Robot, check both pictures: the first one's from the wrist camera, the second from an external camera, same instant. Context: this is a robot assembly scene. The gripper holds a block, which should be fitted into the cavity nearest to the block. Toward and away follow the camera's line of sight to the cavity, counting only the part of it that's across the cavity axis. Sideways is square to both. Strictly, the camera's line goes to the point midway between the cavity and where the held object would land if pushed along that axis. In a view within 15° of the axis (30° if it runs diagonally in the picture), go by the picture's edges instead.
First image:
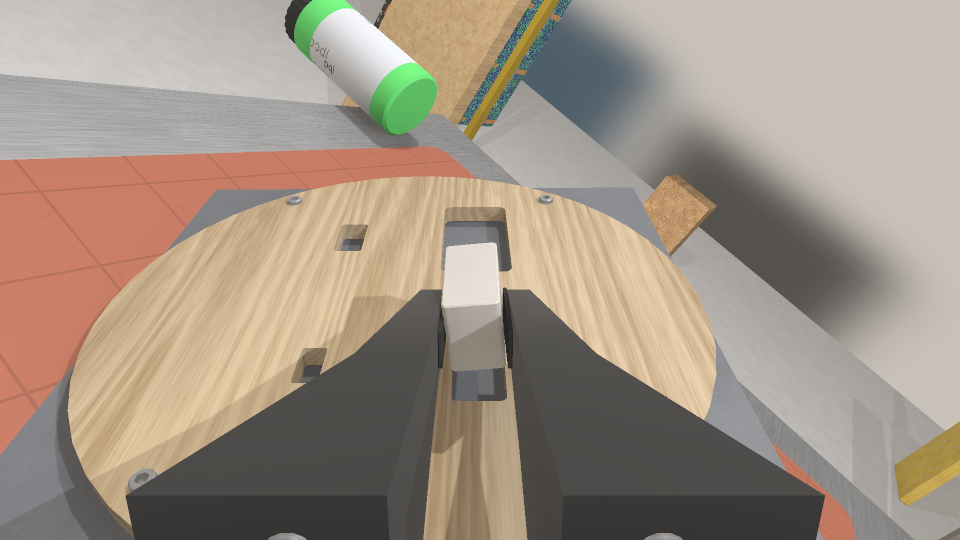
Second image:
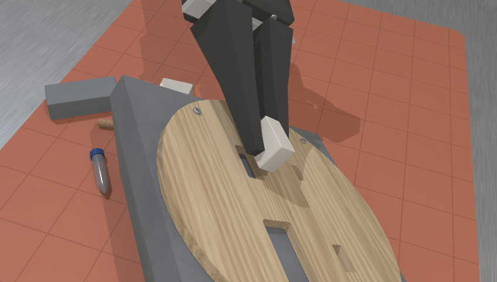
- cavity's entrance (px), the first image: (478, 363)
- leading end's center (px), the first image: (478, 335)
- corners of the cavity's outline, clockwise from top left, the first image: (453, 331), (502, 330), (507, 400), (451, 401)
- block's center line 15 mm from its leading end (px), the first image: (472, 290)
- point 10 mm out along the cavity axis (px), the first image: (478, 336)
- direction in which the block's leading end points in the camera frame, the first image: [0.10, 0.83, 0.55]
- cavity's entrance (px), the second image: (249, 162)
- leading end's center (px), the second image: (258, 154)
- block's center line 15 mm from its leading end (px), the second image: (274, 139)
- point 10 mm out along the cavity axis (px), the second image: (258, 152)
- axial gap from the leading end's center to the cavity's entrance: 9 mm
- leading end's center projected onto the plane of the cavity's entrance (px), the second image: (250, 163)
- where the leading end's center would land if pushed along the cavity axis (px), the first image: (478, 360)
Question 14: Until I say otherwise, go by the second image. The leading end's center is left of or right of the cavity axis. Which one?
right
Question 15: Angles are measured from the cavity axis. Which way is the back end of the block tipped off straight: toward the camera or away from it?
The back end is tipped away from the camera.
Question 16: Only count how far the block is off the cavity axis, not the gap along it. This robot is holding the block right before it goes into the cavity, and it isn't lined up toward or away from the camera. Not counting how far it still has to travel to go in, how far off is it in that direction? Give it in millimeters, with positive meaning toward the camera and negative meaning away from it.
+1 mm
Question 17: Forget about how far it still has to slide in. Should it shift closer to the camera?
No
